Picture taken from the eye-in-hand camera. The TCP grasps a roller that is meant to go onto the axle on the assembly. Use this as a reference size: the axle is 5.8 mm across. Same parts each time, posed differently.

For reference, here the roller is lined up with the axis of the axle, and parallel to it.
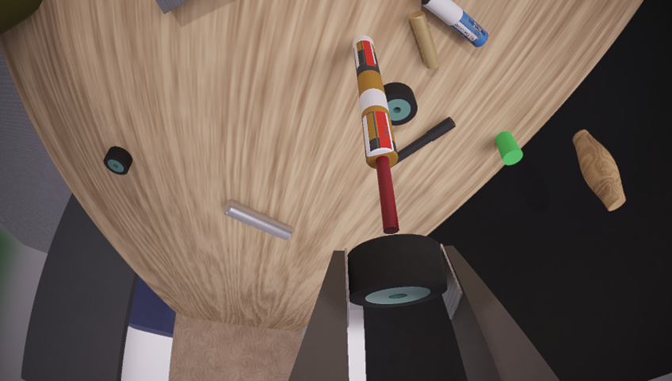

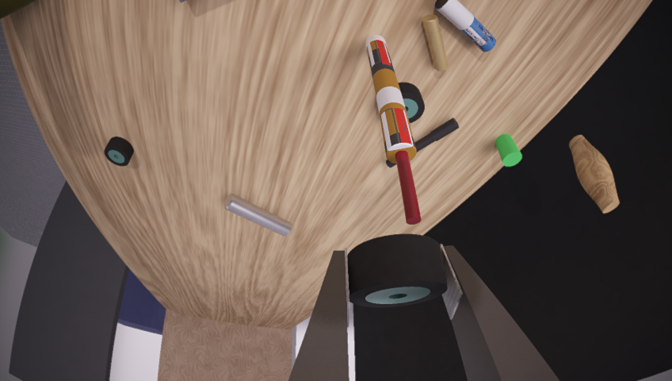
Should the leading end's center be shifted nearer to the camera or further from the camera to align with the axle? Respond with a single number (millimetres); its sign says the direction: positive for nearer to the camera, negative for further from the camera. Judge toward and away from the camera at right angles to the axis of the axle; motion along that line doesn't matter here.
-3.9

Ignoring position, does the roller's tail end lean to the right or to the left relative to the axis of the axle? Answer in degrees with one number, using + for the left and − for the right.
0

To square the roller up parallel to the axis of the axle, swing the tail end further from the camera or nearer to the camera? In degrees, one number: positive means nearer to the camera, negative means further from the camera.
0
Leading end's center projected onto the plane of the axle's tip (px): (389, 219)

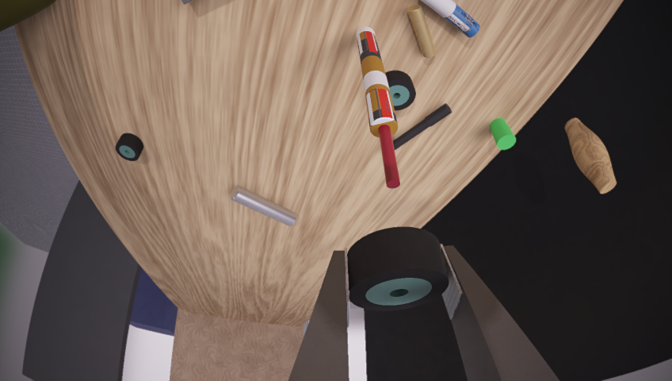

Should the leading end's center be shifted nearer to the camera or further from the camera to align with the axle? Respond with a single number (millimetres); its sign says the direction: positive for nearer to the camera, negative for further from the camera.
-3.6

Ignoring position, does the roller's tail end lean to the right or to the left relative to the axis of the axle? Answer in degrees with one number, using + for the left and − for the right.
-2

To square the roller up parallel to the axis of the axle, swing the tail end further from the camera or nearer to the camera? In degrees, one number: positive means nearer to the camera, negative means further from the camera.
-8
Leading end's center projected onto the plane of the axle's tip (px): (384, 180)

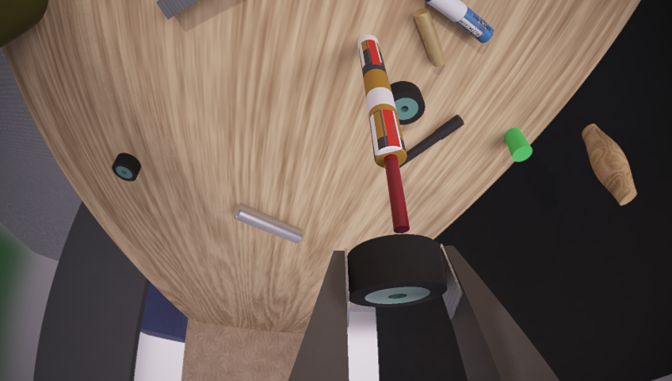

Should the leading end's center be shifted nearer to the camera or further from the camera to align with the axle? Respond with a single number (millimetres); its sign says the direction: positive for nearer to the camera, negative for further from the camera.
1.6

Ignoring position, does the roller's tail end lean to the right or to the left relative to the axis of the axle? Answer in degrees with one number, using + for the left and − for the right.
1

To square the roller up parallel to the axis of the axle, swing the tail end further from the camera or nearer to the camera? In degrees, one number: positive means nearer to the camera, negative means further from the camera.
0
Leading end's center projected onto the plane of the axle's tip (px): (391, 233)
